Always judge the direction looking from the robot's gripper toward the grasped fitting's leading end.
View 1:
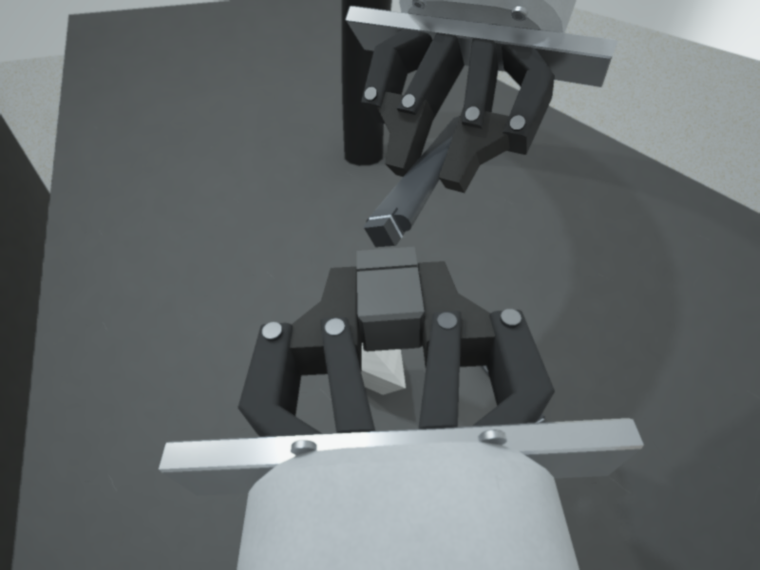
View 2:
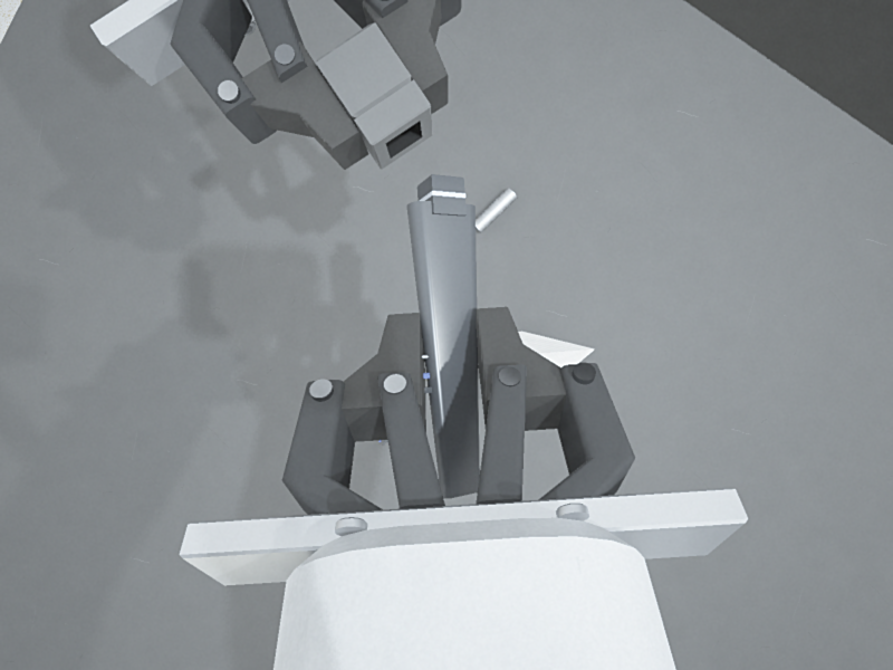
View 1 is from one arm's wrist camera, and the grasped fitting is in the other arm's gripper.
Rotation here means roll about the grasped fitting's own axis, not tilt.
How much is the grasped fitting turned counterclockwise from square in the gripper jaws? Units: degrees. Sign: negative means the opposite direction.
-27
